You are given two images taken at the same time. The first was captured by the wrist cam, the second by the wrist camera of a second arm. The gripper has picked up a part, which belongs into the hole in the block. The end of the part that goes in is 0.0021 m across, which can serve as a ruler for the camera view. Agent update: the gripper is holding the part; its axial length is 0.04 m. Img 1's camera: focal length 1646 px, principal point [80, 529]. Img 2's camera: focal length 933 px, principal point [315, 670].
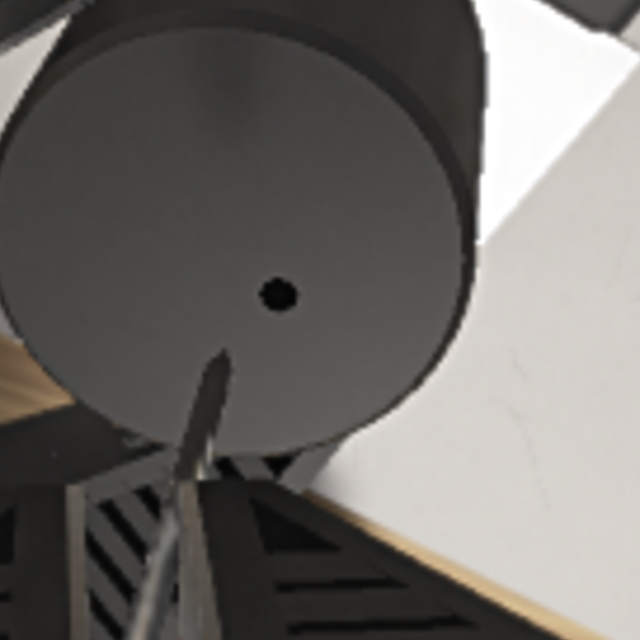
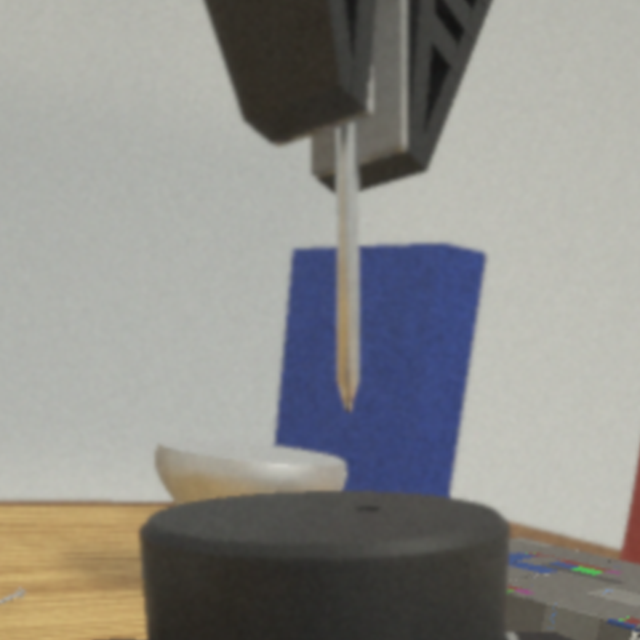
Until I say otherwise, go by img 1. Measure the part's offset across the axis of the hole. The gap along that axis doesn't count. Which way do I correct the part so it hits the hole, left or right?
right

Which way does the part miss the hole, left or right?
left

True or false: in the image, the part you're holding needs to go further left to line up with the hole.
False
